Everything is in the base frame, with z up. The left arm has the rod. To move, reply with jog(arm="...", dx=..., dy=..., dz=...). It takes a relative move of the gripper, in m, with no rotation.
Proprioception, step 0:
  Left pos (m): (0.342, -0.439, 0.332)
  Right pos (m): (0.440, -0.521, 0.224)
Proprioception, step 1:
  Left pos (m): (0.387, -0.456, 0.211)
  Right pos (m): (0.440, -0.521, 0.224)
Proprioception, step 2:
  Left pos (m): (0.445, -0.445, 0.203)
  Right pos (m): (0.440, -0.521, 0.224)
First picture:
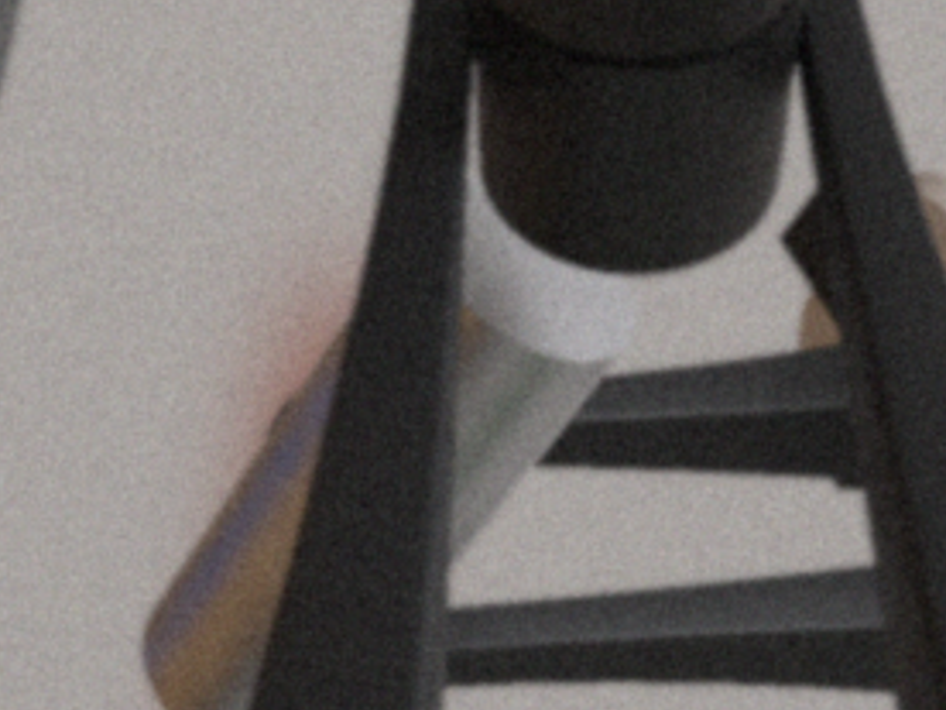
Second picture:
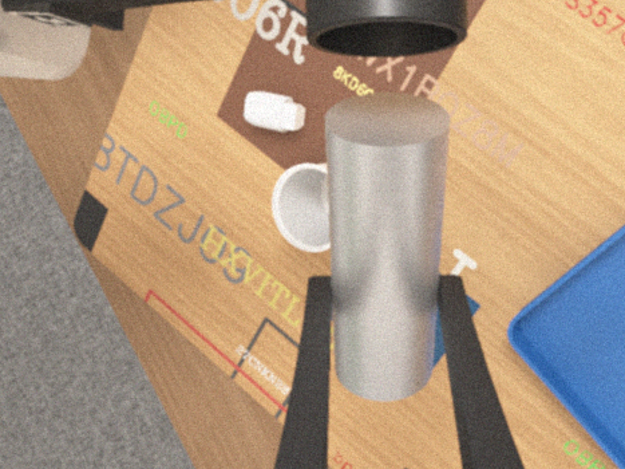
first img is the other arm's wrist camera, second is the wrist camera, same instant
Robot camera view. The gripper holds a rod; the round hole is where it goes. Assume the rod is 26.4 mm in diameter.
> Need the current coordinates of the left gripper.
(0.445, -0.445, 0.203)
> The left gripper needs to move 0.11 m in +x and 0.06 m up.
jog(arm="left", dx=0.110, dy=0.000, dz=0.060)
